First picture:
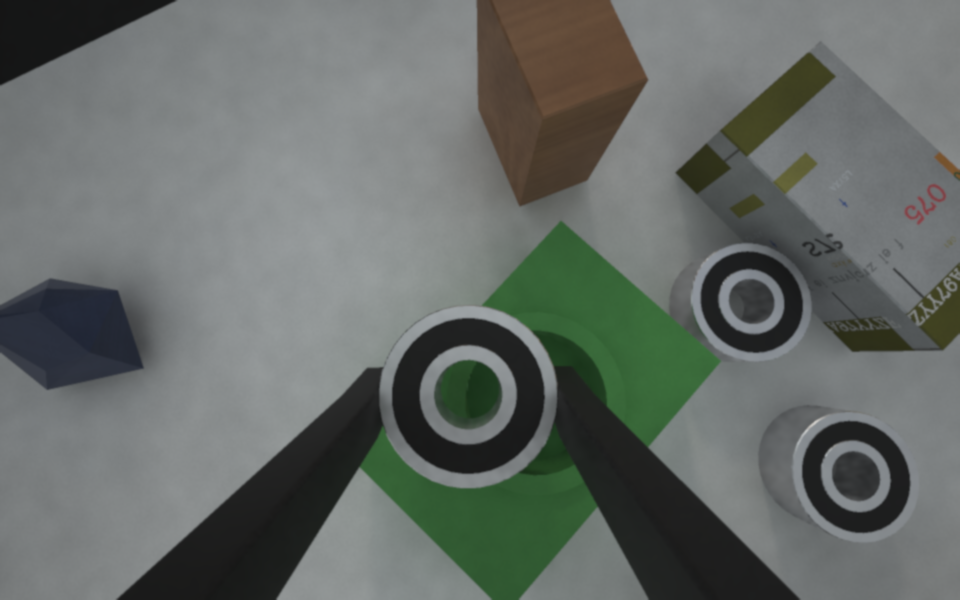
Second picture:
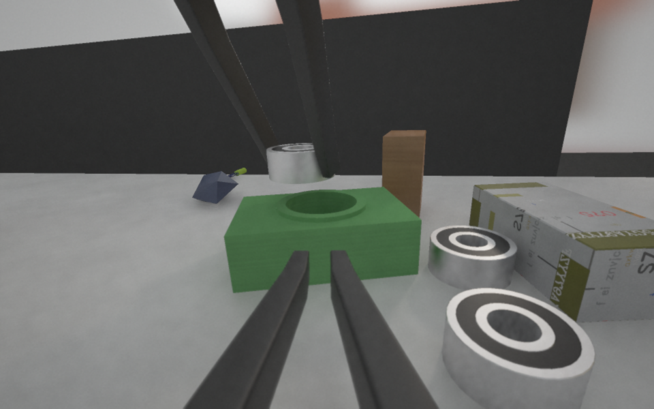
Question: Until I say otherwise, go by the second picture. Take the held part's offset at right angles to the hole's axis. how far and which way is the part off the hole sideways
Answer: 11.6 mm left
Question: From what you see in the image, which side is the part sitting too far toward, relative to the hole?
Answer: The left
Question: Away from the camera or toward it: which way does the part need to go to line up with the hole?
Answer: toward
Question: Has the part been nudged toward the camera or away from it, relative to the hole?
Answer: Away from it
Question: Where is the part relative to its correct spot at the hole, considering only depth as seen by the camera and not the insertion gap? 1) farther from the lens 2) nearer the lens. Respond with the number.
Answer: 1
